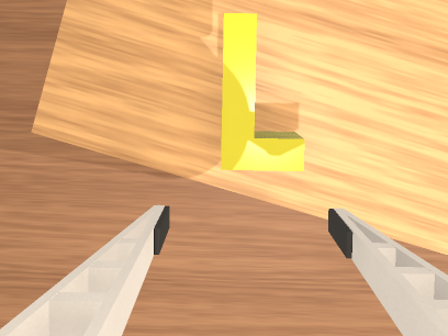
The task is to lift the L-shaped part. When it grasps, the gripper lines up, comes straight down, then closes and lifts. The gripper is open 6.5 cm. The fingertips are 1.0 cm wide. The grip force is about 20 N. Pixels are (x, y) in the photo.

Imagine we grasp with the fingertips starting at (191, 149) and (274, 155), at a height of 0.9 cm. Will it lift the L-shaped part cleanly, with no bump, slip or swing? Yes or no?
No
